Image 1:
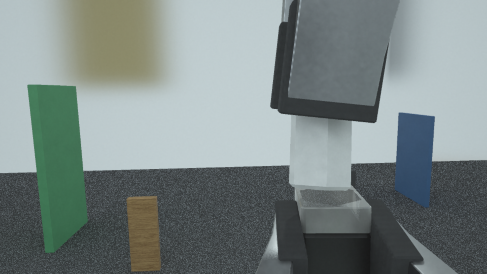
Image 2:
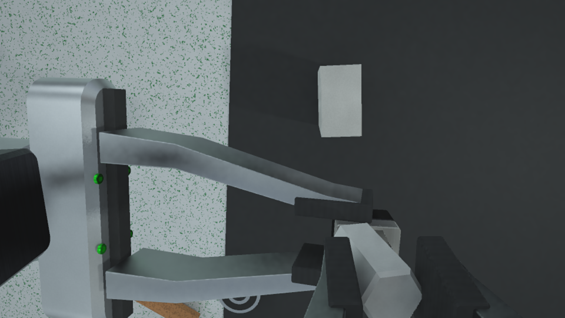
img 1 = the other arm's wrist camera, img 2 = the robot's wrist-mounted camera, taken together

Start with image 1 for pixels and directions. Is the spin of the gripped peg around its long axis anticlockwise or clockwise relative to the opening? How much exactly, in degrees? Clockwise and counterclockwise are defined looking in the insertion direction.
4° anticlockwise
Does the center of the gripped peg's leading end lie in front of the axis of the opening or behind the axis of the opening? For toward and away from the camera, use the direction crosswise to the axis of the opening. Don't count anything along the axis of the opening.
in front
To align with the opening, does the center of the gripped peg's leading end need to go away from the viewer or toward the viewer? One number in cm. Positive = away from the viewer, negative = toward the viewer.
0.68
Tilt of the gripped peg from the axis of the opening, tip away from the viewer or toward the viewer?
toward
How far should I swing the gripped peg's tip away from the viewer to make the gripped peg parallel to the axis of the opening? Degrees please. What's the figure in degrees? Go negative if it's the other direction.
14
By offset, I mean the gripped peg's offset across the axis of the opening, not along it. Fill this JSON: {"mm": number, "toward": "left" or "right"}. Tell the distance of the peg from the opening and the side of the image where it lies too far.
{"mm": 3.4, "toward": "left"}
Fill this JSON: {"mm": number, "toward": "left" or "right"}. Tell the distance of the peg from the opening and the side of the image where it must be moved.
{"mm": 3.4, "toward": "right"}
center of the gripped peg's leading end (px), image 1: (318, 188)
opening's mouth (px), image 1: (328, 194)
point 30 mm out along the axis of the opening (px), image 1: (329, 105)
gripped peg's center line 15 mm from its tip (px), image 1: (319, 141)
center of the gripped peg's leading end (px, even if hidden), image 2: (352, 244)
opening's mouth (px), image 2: (366, 252)
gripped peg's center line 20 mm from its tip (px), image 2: (373, 273)
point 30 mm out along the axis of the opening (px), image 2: (381, 293)
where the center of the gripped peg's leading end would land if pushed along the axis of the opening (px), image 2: (351, 240)
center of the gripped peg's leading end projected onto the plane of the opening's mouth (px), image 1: (318, 201)
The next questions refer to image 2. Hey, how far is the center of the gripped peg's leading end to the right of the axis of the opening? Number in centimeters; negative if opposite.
-0.41
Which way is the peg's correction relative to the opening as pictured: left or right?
Right
